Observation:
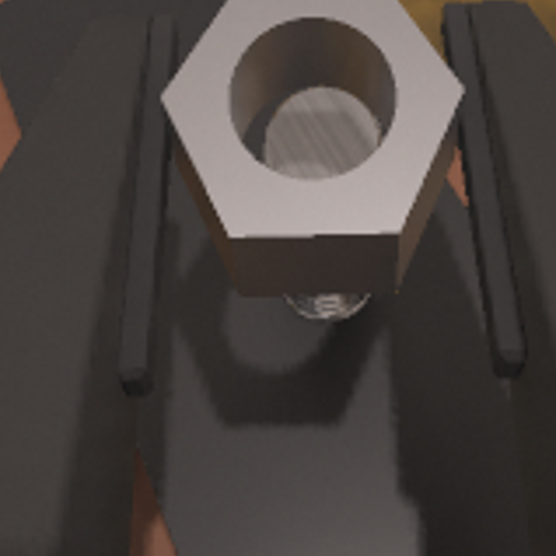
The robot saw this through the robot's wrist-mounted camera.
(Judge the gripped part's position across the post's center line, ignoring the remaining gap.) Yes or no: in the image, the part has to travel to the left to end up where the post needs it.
No
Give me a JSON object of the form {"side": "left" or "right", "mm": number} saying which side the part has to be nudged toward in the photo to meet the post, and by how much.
{"side": "right", "mm": 0.7}
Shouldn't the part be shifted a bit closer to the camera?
No
